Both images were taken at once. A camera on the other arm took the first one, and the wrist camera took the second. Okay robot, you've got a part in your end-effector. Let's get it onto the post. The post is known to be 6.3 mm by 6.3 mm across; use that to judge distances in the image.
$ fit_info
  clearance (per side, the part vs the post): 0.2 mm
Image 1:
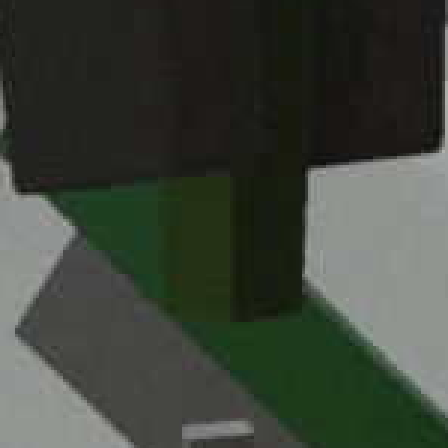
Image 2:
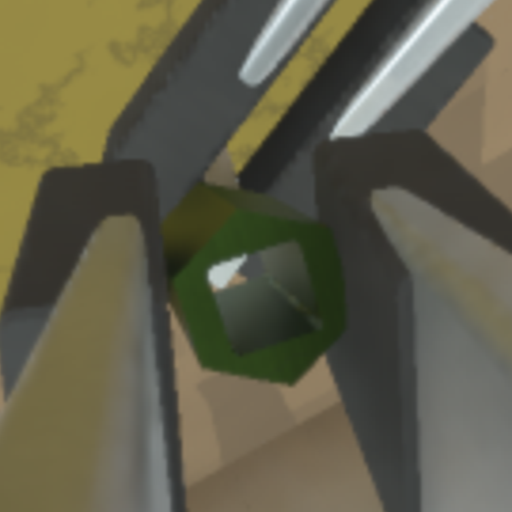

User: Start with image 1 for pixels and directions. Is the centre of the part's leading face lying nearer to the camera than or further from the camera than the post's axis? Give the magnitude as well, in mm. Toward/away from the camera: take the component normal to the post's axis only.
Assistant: nearer, 2.2 mm

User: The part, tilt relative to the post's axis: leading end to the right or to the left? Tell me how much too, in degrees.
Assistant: left, 3°

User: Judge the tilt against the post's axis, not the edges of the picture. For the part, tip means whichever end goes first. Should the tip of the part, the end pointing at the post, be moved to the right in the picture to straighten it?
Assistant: Yes

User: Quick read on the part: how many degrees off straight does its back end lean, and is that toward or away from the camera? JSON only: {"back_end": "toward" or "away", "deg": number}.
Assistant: {"back_end": "toward", "deg": 9}
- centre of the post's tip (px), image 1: [216, 429]
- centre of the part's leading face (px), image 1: [233, 304]
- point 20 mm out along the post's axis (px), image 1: [203, 199]
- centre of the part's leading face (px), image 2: [220, 251]
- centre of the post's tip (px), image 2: [214, 248]
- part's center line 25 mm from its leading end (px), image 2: [263, 296]
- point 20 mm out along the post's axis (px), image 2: [228, 315]
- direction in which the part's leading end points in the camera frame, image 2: [-0.02, -0.16, 0.99]
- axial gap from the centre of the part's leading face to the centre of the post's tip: 11.3 mm
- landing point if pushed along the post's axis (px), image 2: [212, 218]
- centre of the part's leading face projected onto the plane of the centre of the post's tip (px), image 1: [239, 432]
